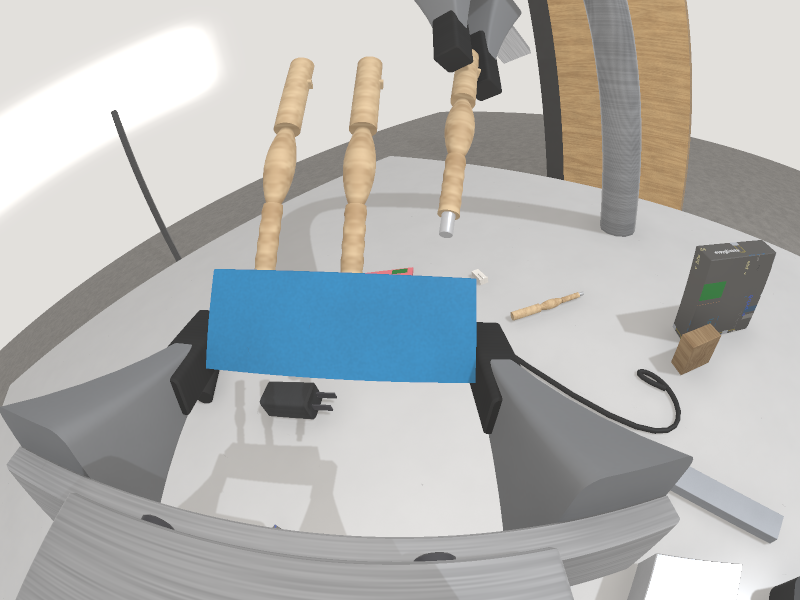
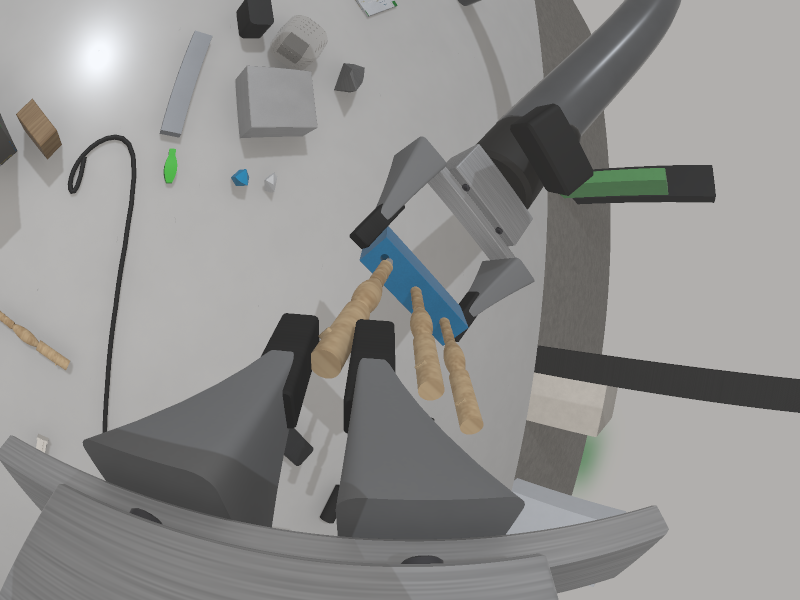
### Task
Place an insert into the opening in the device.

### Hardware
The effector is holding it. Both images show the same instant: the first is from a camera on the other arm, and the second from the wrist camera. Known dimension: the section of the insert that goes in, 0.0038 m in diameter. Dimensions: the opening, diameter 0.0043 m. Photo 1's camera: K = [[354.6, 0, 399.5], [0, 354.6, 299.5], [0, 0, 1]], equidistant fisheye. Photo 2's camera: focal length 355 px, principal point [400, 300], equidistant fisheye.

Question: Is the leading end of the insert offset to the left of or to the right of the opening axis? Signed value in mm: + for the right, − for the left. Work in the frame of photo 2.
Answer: +2.1

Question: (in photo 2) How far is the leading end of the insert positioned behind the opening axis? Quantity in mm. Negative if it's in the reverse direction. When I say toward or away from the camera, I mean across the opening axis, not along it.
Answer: -2.6

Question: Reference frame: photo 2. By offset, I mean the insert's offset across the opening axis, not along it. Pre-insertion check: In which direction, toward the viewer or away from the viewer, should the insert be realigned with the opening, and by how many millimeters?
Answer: Away from the viewer, 2.6 mm

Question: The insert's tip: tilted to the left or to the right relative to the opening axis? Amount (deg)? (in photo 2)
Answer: Right, 11.1 degrees

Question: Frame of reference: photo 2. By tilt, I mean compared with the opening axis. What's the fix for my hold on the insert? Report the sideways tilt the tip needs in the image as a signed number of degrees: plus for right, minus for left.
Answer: -11.1°

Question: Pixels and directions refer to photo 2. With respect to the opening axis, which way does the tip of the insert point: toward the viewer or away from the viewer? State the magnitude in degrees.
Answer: Away, 1.5 degrees

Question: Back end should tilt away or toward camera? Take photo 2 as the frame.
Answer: away

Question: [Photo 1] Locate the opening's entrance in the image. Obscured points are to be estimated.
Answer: [441, 282]

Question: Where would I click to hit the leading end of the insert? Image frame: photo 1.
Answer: [445, 234]

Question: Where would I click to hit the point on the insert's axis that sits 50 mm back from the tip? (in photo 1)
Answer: [462, 106]

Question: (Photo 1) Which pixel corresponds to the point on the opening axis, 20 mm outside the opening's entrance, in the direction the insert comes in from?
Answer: [442, 211]

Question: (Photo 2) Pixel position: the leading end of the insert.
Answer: [389, 262]

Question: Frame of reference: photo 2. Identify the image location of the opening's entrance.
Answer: [384, 258]

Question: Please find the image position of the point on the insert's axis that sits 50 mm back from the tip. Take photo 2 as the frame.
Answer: [358, 309]

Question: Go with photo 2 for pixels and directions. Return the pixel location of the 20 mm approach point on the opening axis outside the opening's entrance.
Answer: [384, 273]

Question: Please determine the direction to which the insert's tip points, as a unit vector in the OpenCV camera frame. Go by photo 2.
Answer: [0.17, -0.40, 0.90]

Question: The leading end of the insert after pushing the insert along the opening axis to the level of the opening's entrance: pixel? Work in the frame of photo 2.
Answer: [389, 253]

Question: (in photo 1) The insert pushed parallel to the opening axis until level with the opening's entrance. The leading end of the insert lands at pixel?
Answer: [445, 280]

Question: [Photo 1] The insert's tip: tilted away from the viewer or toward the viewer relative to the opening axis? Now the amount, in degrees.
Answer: Toward, 8.6 degrees

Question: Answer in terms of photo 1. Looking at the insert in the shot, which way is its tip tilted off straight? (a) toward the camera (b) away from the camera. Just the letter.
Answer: a
